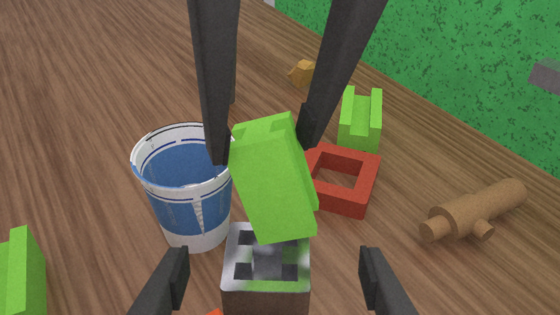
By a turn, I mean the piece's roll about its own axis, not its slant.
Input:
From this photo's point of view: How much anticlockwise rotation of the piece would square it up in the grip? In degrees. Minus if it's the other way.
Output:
+32
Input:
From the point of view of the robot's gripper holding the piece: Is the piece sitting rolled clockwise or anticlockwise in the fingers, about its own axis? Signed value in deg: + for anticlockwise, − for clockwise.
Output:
-32
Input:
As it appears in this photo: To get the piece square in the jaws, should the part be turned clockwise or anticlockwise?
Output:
Anticlockwise
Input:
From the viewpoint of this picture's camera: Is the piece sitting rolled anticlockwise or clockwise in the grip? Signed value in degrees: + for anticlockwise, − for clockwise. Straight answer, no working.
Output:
-32
